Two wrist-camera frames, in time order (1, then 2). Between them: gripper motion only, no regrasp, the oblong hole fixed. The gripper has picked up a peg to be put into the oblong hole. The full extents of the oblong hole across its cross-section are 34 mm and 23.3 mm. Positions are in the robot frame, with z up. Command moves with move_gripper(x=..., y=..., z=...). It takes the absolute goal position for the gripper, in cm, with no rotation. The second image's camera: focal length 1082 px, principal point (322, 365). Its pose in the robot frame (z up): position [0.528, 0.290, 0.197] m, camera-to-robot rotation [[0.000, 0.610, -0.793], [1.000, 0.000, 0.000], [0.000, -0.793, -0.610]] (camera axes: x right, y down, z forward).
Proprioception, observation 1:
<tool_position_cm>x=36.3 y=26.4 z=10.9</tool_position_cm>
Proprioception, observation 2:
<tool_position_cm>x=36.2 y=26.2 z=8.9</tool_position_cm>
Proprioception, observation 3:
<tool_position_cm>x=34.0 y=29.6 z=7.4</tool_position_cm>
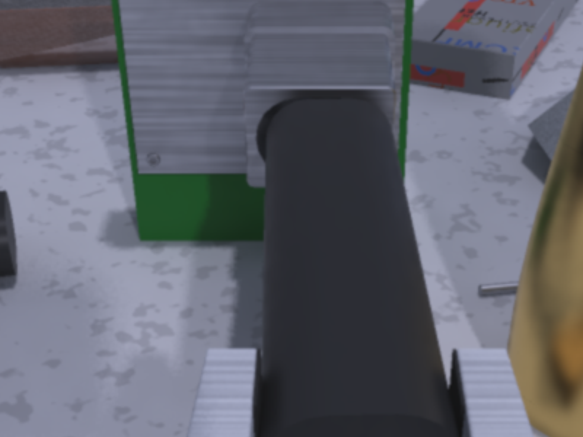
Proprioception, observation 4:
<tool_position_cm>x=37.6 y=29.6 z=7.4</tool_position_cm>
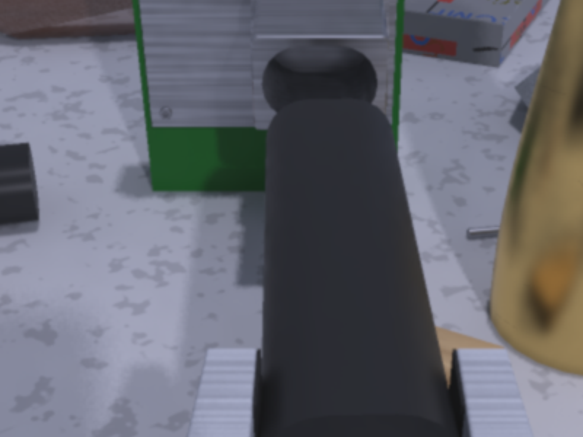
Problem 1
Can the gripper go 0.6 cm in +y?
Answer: move_gripper(x=37.6, y=30.2, z=7.4)

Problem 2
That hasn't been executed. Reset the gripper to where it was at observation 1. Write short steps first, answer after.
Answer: Now at x=37.6 y=29.6 z=7.4
Move by x=-1.3 y=-3.2 z=3.5
x: 37.6 - 1.3 = 36.3
y: 29.6 - 3.2 = 26.4
z: 7.4 + 3.5 = 10.9
=> move_gripper(x=36.3, y=26.4, z=10.9)
